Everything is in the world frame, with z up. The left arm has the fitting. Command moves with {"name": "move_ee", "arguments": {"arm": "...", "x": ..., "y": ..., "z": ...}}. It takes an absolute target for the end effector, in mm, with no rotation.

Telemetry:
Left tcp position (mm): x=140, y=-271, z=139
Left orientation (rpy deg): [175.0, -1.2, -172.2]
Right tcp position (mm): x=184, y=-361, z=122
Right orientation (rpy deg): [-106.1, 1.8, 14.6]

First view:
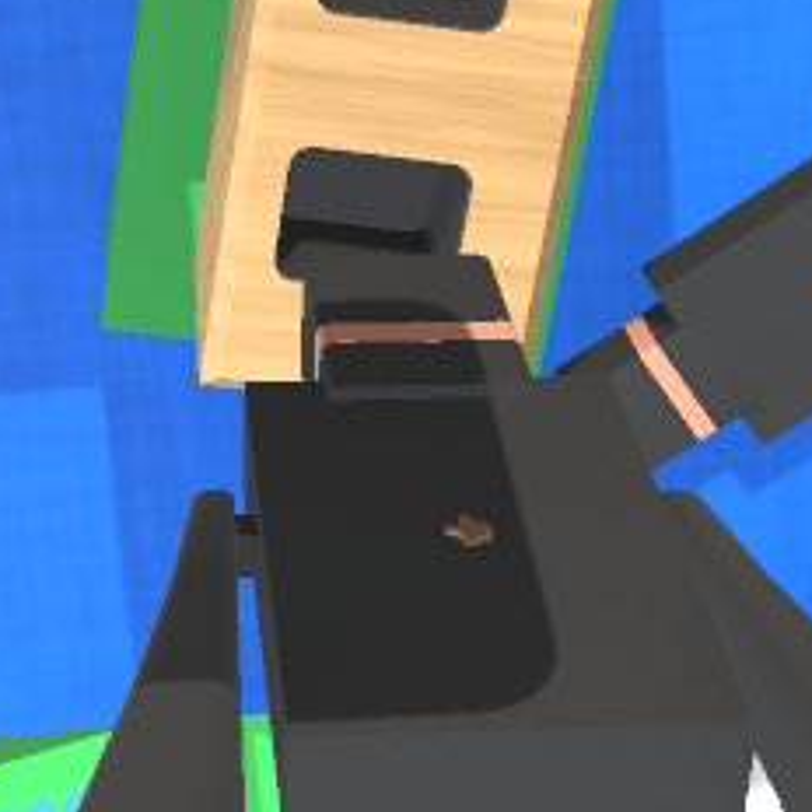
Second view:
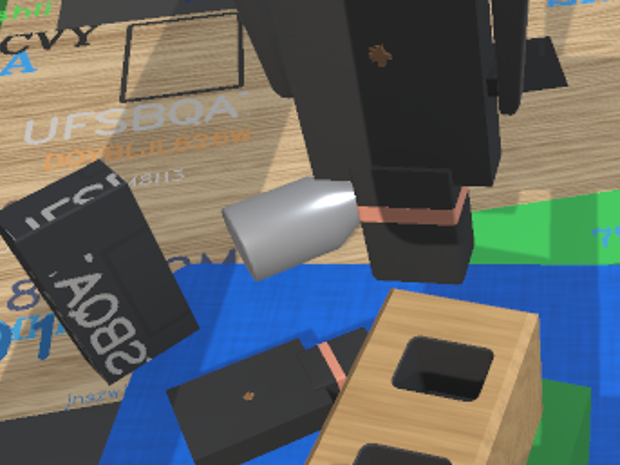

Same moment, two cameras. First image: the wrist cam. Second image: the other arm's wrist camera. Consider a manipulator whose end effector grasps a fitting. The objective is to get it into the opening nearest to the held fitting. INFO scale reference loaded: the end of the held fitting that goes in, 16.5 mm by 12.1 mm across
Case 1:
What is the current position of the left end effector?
x=140, y=-271, z=139
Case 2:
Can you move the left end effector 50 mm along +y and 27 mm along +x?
{"name": "move_ee", "arguments": {"arm": "left", "x": 167, "y": -221, "z": 139}}
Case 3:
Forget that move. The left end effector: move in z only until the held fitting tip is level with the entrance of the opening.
{"name": "move_ee", "arguments": {"arm": "left", "x": 140, "y": -271, "z": 104}}
